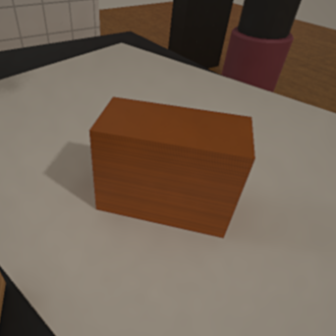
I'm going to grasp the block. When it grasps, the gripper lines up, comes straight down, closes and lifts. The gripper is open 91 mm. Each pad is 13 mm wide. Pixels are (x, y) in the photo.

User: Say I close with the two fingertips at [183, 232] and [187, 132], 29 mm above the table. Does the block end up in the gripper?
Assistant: Yes
